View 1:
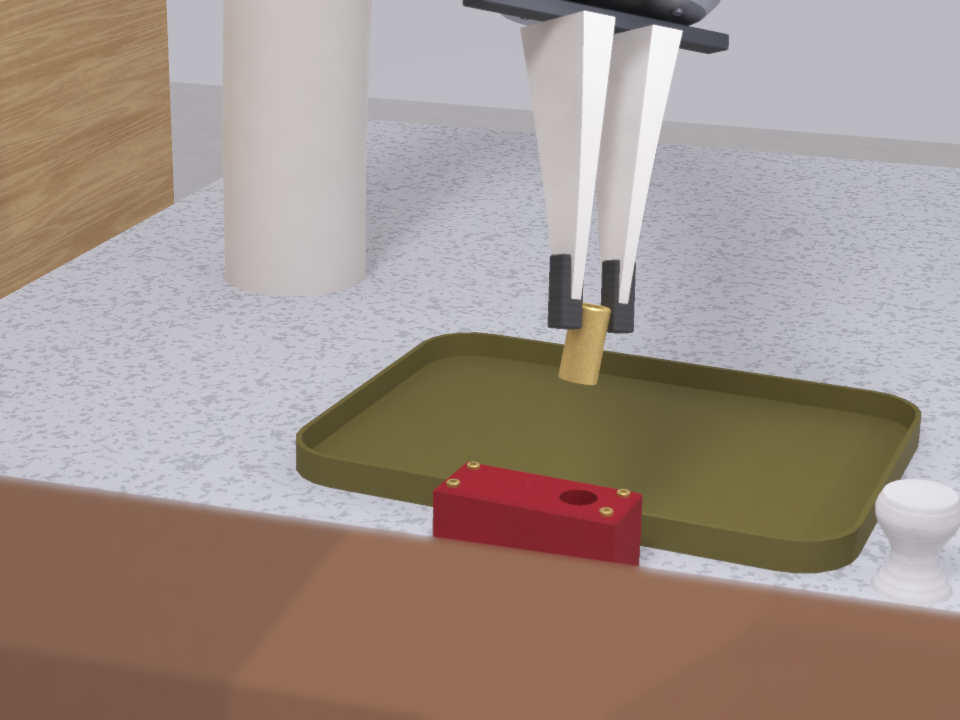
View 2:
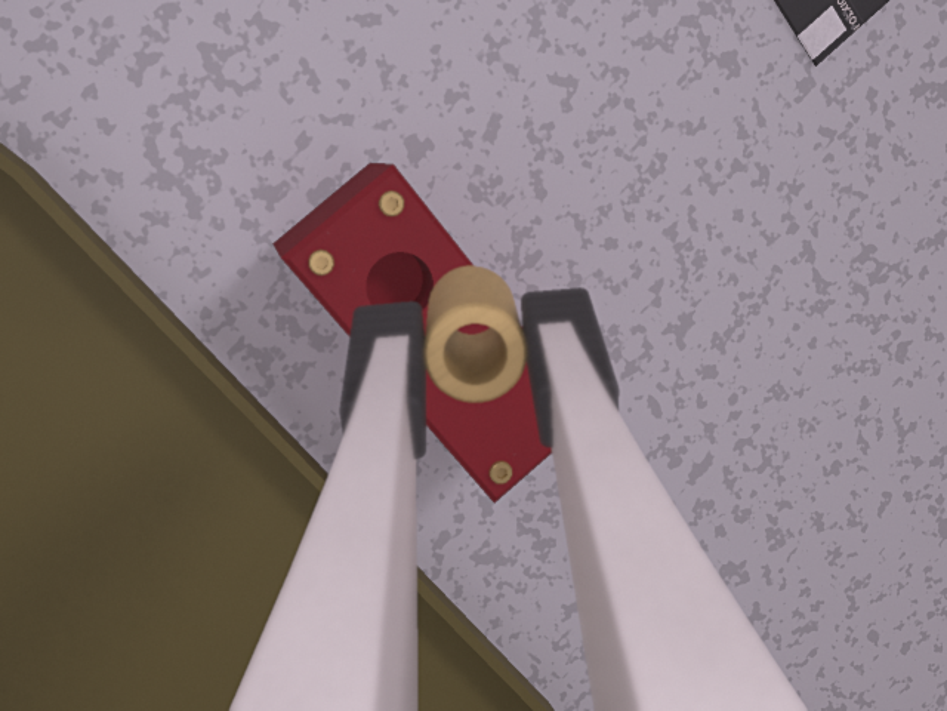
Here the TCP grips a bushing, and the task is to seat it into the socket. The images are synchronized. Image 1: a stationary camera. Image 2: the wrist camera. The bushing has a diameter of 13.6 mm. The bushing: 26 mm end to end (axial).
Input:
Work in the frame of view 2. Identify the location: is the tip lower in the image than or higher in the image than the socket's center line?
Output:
higher
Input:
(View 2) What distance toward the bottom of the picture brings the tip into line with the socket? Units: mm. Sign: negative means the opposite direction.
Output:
2
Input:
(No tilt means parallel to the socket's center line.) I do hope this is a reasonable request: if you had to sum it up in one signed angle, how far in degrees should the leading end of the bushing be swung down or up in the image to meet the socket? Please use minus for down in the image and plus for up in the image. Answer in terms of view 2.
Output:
-4°
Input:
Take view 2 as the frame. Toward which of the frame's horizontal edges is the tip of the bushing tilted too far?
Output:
Toward the top edge
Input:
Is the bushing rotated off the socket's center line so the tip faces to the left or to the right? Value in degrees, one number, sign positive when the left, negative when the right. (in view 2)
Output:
-13
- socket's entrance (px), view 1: (578, 497)
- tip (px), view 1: (577, 380)
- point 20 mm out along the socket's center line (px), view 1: (580, 445)
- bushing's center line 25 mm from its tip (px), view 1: (590, 310)
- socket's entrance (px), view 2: (400, 286)
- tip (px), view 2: (471, 308)
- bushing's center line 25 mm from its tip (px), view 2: (475, 351)
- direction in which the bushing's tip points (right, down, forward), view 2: [-0.03, -0.28, 0.96]
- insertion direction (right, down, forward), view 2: [-0.25, -0.20, 0.95]
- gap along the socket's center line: 46 mm
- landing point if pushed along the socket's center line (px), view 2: (416, 274)
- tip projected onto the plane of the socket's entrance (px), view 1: (573, 501)
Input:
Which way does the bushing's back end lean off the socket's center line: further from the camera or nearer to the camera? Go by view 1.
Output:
further
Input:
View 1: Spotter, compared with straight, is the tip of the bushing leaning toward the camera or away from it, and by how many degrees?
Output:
Toward the camera, 11°
